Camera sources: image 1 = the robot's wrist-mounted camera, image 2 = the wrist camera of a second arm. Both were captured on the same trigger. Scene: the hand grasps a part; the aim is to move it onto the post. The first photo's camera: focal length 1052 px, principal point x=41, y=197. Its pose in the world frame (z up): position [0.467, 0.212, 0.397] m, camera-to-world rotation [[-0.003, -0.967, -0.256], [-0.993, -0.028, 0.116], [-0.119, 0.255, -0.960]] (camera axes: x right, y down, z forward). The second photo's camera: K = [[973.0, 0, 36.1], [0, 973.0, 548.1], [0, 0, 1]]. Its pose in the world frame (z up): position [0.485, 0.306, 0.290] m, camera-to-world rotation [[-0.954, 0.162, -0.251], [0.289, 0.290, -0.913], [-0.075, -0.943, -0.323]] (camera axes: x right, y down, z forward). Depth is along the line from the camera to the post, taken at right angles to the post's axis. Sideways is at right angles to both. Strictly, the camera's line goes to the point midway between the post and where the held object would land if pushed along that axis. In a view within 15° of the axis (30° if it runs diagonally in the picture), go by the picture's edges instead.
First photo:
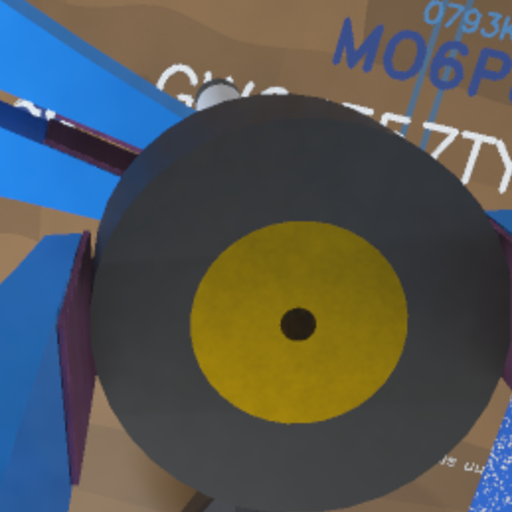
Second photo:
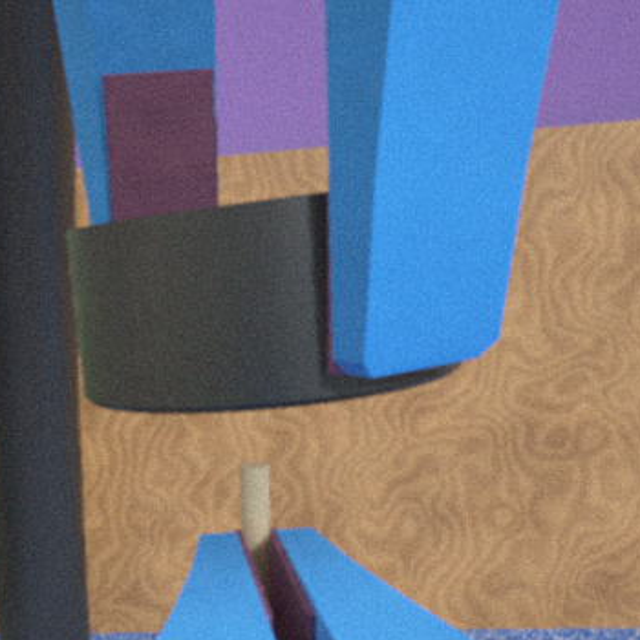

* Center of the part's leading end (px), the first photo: x=270, y=269
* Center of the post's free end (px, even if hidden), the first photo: x=262, y=232
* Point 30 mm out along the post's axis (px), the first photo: x=287, y=305
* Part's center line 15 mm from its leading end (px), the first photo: x=290, y=308
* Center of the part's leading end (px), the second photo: x=265, y=380
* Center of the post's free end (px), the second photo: x=253, y=464
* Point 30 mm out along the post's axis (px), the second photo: x=246, y=214
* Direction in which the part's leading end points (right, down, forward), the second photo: [0.12, 0.95, 0.28]
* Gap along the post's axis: 10.4 mm
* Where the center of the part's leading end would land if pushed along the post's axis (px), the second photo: x=267, y=461
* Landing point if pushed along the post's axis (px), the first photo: x=263, y=246
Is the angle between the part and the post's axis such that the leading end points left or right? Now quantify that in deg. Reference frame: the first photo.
2.7° left
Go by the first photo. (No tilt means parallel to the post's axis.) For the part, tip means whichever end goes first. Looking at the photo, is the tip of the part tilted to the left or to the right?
To the left.
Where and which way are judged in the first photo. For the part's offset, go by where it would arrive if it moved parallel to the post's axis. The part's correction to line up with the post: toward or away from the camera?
Toward
